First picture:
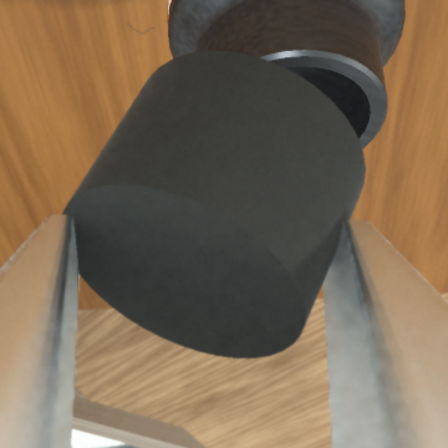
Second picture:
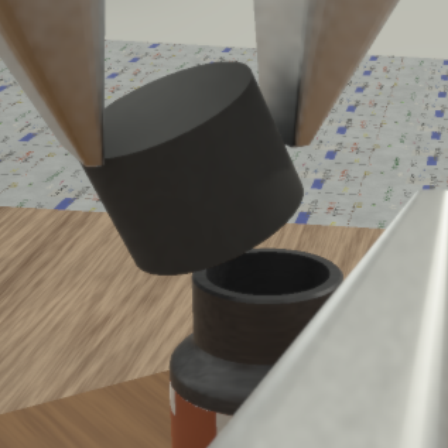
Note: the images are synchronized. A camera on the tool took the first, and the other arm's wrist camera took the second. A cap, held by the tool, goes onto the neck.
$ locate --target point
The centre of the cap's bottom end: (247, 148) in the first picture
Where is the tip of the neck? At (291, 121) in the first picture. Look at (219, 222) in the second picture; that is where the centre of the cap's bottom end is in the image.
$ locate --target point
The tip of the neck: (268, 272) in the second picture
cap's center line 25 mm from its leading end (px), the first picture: (184, 267)
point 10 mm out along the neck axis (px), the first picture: (295, 169)
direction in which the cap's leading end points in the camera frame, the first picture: [0.42, -0.78, 0.47]
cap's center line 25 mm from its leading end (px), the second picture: (167, 118)
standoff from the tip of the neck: 10 mm
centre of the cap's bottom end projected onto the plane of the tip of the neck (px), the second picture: (220, 269)
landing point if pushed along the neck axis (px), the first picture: (245, 98)

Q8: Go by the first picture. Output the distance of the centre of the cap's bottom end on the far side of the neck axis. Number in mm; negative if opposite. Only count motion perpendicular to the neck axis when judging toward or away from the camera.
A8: -7

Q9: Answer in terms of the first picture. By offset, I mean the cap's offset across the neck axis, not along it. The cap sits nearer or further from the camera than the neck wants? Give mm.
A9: Nearer, 7 mm.

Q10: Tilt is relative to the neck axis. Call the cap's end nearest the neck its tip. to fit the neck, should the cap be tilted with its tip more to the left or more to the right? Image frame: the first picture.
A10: left

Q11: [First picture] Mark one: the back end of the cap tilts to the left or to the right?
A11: left

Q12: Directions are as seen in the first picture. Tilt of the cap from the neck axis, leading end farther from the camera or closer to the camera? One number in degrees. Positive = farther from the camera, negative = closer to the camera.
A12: 7

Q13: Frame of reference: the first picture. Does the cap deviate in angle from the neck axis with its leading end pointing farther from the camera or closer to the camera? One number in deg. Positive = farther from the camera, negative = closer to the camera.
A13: 7
